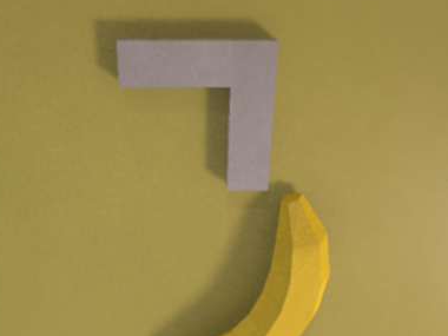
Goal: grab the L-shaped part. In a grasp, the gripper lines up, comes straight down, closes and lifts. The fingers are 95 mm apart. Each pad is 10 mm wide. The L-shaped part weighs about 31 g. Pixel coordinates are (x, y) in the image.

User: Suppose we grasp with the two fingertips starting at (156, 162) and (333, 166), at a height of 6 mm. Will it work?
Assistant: Yes
